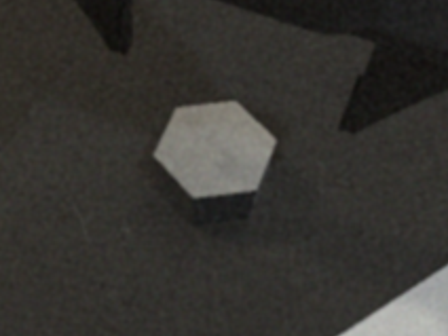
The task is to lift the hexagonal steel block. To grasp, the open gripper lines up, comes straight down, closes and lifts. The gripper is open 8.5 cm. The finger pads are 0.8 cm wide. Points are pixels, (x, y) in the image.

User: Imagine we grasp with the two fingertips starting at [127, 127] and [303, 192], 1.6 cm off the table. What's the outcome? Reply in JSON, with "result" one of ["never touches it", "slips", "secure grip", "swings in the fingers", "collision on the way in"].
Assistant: {"result": "secure grip"}
